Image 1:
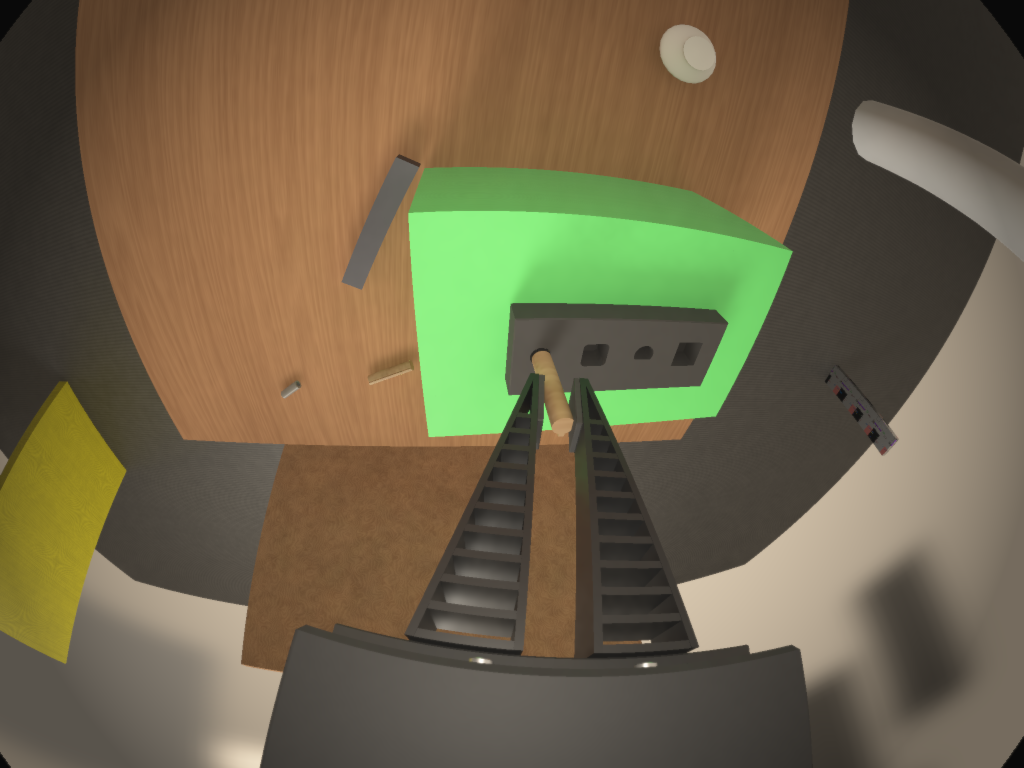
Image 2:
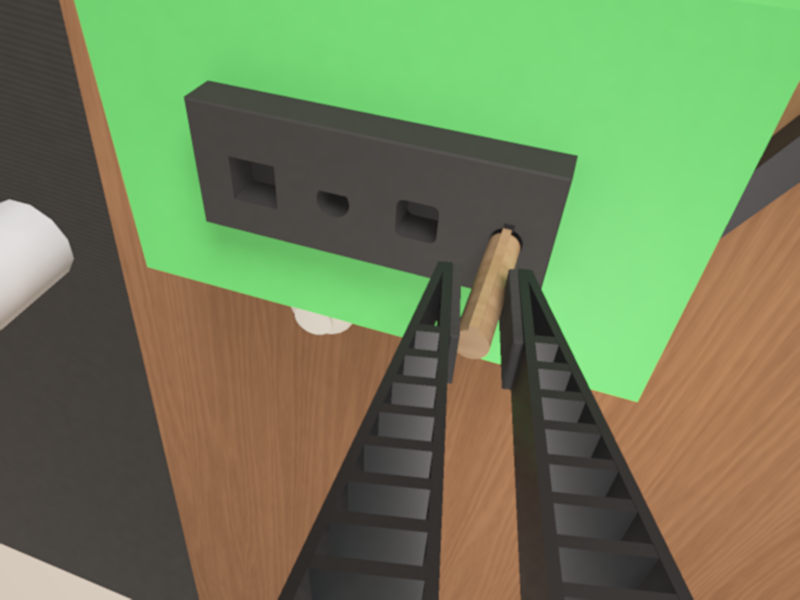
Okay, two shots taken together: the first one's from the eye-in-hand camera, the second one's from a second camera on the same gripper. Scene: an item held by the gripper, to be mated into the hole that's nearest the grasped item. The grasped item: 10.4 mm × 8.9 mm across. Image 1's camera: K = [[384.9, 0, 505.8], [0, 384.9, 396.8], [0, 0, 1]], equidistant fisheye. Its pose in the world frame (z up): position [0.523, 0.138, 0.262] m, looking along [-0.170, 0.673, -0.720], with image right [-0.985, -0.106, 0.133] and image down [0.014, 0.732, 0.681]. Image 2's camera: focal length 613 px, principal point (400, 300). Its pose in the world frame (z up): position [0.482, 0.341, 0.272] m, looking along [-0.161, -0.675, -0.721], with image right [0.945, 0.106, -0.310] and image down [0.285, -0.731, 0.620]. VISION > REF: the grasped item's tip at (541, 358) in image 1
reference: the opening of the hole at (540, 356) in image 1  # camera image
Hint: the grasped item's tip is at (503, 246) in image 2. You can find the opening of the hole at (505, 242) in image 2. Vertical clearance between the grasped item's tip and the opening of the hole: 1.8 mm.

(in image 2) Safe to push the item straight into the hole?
Yes. It's lined up and straight, so slide it straight in.
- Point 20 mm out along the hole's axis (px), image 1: (550, 385)
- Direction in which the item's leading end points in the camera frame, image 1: [-0.13, -0.68, 0.72]
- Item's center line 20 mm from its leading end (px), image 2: (489, 290)
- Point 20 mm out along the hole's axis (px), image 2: (490, 285)
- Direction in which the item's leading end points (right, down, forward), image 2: [0.31, -0.62, 0.72]
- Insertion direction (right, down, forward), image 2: [0.31, -0.62, 0.72]
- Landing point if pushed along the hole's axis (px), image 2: (505, 243)
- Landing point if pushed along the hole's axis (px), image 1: (540, 356)
